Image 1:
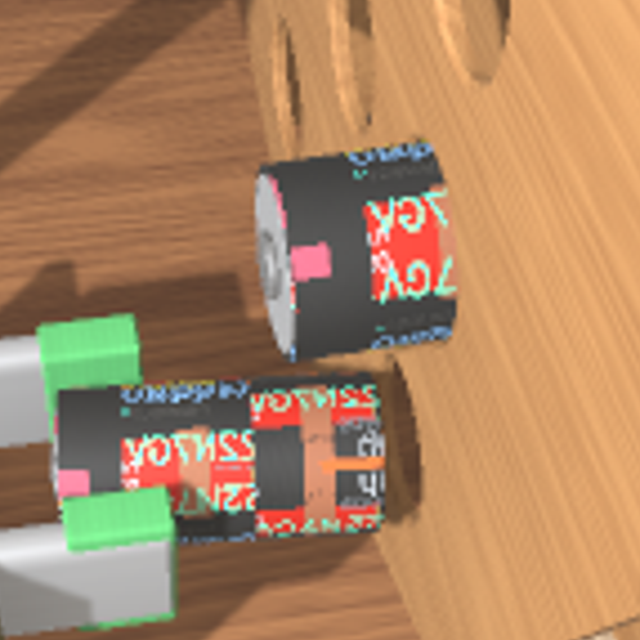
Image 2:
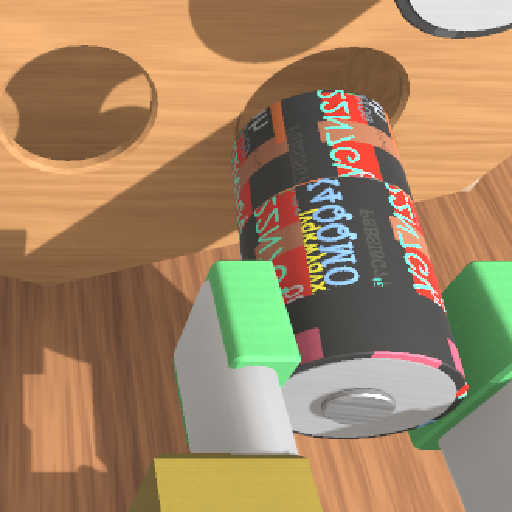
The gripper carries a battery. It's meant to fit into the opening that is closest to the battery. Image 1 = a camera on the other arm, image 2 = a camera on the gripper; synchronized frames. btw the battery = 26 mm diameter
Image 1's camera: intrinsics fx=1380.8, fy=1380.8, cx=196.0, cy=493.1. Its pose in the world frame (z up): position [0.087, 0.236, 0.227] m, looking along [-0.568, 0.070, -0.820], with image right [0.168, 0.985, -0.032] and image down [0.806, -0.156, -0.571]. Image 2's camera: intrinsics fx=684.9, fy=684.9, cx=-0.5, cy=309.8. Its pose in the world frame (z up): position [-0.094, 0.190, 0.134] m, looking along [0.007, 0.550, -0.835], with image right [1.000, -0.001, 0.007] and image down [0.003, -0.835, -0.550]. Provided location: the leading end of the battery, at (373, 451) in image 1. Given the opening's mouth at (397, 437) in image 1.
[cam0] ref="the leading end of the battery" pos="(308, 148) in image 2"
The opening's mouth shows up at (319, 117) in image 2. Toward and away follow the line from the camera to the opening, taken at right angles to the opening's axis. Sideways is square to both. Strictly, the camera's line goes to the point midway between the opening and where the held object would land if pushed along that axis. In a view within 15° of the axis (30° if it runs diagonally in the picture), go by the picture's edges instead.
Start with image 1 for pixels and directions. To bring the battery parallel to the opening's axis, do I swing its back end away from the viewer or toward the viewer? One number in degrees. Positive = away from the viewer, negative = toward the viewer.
-4

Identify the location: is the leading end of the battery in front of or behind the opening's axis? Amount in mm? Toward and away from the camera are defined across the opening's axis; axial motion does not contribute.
behind, 4.1 mm

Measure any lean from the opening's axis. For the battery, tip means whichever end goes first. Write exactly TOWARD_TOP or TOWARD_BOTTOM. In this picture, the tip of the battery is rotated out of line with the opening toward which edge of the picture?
TOWARD_BOTTOM

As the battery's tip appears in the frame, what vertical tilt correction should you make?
Tip tilted up
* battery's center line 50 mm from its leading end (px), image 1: (62, 470)
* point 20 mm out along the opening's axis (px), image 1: (272, 457)
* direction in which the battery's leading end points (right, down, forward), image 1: [1.00, -0.06, 0.01]
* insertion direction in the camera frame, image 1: [0.99, -0.16, 0.07]
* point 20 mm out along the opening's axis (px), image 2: (351, 202)
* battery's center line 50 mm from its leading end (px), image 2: (356, 402)
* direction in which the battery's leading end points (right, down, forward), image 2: [0.11, -0.83, 0.55]
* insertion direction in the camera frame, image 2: [0.00, -0.84, 0.55]
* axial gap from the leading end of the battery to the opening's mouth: 3.2 mm
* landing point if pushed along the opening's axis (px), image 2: (303, 135)
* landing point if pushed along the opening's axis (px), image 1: (393, 448)

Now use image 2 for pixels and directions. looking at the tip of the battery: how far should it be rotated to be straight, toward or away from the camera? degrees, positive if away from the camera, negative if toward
-4°
